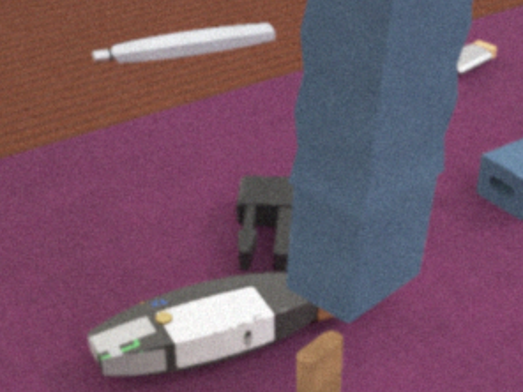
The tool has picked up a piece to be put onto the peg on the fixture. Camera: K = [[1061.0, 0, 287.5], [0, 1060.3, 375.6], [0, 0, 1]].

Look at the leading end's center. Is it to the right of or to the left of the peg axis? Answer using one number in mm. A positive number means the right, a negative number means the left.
+5.9

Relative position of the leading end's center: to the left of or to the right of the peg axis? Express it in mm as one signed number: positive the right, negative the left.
+5.9

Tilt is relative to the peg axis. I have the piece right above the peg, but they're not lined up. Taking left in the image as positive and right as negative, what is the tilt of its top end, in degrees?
-4°

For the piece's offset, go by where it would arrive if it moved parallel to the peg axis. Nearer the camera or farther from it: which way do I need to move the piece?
Nearer the camera.

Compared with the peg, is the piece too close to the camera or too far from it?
Too far
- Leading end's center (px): (353, 280)
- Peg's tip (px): (320, 346)
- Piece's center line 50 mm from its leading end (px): (387, 27)
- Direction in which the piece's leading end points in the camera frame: [-0.07, 0.74, 0.67]
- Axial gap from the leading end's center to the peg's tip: 14.5 mm
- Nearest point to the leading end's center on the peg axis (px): (322, 287)
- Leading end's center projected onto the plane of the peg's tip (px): (350, 339)
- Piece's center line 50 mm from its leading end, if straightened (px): (367, 25)
